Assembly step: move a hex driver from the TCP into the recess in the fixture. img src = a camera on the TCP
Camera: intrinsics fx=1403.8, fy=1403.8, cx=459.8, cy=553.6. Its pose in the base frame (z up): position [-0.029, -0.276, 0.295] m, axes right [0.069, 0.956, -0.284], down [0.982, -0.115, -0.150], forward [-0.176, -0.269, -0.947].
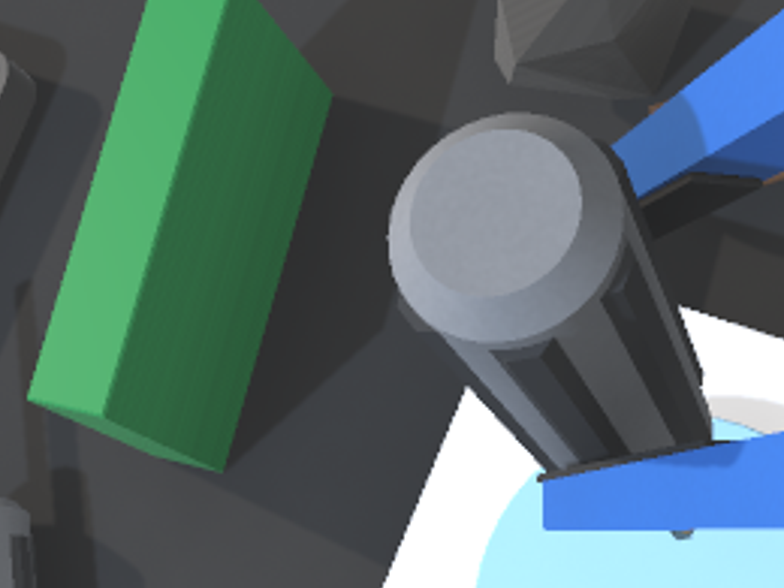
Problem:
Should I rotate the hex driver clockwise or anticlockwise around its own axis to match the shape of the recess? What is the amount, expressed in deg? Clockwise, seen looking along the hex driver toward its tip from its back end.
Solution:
Can't tell exactly from this view: probably between 37° clockwise and 8° clockwise. I'd look again from closer, or from another side.

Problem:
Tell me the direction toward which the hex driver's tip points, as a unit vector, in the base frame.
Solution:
[0.03, -0.01, -1.00]

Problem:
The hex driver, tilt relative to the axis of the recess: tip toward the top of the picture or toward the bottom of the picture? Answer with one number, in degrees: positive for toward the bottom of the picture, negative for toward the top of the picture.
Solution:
2

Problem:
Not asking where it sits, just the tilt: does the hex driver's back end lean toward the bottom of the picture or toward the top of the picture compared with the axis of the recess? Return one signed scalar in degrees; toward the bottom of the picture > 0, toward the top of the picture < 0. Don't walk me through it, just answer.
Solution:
-2

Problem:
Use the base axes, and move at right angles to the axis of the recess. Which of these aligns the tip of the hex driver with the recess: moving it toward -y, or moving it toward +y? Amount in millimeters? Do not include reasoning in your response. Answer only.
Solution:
2.1 mm -y

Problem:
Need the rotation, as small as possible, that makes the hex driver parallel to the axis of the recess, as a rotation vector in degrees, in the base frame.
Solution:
[0, 2, 0]

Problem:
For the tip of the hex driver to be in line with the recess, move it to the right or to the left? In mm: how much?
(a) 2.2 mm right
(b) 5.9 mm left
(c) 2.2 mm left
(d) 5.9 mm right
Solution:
c

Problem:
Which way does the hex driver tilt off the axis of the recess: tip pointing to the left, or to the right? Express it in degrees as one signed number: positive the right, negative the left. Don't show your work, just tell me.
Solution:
0

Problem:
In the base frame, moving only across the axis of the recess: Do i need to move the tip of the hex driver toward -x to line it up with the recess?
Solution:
Yes

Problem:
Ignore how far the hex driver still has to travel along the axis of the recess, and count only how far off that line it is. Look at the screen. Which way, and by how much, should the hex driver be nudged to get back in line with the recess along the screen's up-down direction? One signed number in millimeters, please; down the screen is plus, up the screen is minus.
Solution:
-1.0 mm

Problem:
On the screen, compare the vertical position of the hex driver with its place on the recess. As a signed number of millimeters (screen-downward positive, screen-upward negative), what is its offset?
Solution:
+1.0 mm
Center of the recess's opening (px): (682, 527)
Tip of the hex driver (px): (686, 521)

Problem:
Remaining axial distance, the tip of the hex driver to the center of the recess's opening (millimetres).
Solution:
Can't tell exactly when looking along the axis: roughly 0 to 17 mm. A side view would settle it.
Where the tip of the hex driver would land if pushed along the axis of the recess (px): (695, 532)
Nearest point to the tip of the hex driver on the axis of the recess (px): (673, 516)
